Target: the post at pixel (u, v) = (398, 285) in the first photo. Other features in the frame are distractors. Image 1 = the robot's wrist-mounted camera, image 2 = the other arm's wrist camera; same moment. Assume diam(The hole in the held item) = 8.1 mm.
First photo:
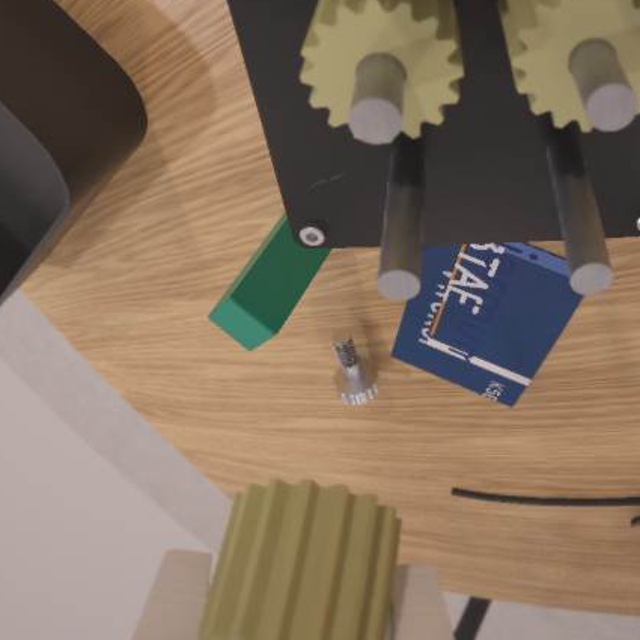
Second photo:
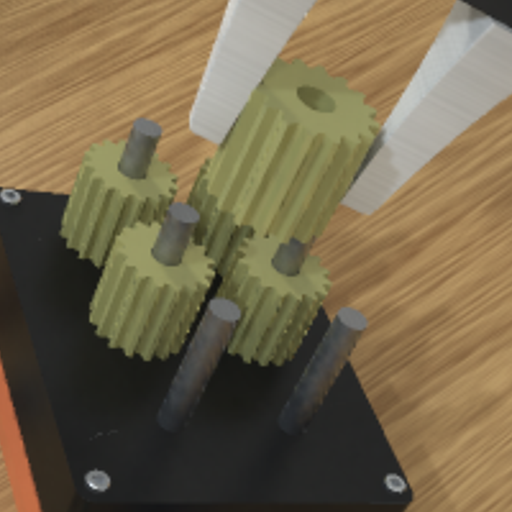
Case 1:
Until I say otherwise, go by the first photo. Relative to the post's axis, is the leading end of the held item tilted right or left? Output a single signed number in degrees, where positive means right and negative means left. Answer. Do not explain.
-1
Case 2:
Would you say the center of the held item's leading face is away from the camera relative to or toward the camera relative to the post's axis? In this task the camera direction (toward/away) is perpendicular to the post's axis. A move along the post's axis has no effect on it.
Away
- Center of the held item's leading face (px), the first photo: [317, 514]
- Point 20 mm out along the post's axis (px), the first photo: [388, 381]
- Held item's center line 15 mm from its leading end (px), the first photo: [298, 605]
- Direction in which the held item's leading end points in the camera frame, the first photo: [0.23, -0.64, 0.73]
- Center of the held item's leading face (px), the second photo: [266, 199]
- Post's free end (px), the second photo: [225, 309]
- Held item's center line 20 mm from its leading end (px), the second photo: [308, 115]
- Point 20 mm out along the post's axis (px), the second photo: [258, 240]
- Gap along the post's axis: 38.2 mm
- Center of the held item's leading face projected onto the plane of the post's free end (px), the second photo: [200, 340]
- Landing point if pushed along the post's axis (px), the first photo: [352, 325]
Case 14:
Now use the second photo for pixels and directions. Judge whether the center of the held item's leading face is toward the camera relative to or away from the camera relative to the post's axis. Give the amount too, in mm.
Toward, 14.2 mm
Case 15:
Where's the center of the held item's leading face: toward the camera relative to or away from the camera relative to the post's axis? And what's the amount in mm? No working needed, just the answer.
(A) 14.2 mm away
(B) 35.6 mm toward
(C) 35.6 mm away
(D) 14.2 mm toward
D
